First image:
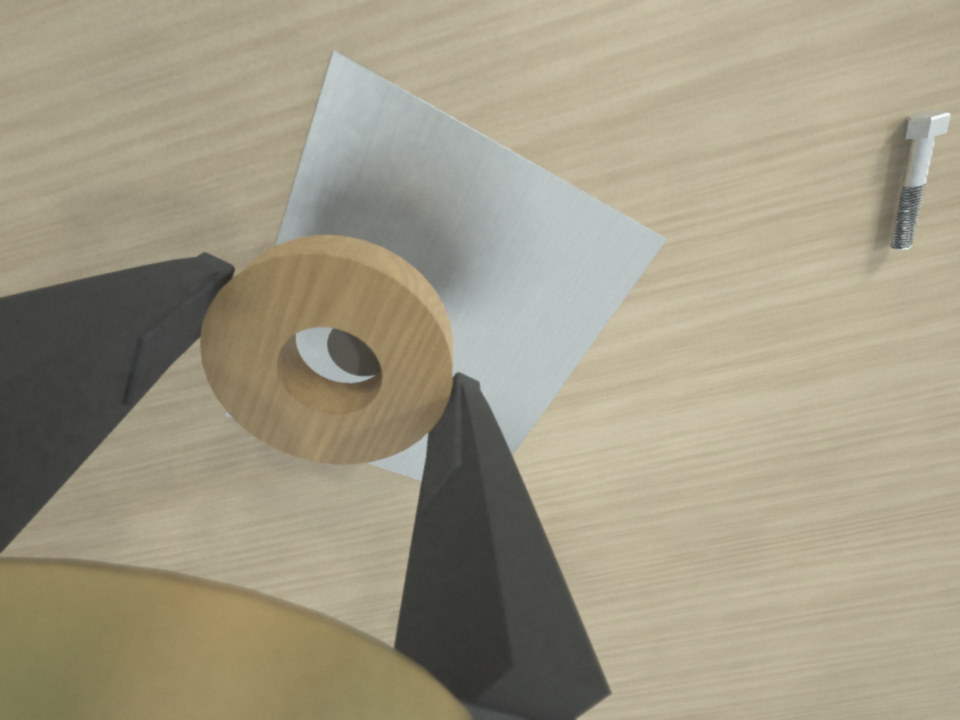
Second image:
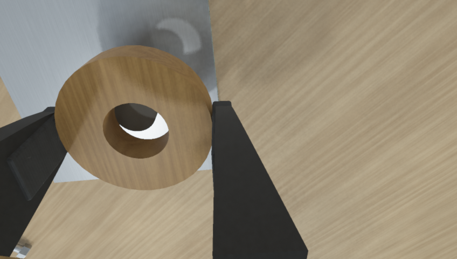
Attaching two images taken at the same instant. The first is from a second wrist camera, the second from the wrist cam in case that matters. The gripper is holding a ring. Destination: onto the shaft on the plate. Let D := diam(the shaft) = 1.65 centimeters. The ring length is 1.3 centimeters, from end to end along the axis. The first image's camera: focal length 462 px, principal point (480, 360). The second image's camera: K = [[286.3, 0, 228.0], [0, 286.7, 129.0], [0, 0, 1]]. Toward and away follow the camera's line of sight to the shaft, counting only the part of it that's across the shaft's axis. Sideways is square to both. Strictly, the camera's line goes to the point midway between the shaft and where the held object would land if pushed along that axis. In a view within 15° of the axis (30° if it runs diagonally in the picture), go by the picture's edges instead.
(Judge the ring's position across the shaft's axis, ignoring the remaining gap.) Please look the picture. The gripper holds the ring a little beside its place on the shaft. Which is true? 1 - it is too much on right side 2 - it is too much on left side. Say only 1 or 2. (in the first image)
2
